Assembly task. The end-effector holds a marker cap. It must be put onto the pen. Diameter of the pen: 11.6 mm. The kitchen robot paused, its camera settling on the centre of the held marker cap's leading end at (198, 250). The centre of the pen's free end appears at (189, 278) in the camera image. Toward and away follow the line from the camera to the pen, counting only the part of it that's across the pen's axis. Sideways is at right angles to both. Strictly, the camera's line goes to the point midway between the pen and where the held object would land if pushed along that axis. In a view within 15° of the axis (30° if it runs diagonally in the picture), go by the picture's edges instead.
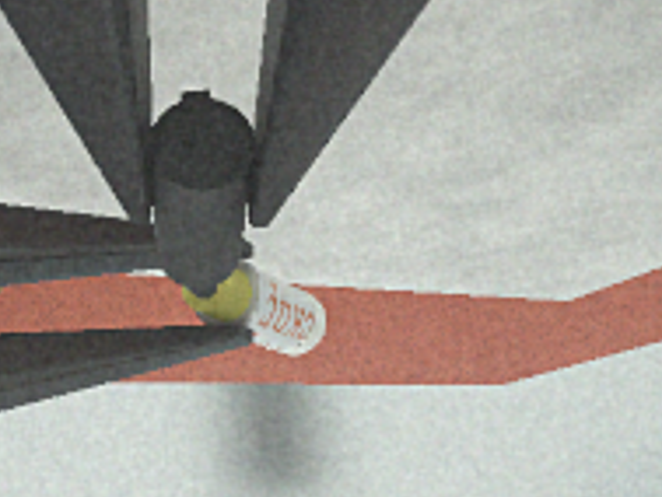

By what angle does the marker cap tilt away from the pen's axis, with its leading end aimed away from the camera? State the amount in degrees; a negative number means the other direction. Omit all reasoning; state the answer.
16
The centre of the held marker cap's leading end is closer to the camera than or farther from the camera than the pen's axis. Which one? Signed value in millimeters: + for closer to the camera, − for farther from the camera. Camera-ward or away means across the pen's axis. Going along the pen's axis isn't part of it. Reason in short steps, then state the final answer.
Leading end at (198, 250), pen at (189, 278)
Gap along the axis ≈ 13.6 mm
Pushed straight on, it lands at (227, 264)
Its miss has a component of 29.5 px closer to the camera
Scale that way ≈ 4.71 px/mm
Offset = 29.5 / 4.71 = 6.3 mm
Final answer: 6.3
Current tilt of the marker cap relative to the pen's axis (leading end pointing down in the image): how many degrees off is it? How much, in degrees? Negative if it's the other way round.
25
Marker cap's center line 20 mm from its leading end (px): (200, 188)
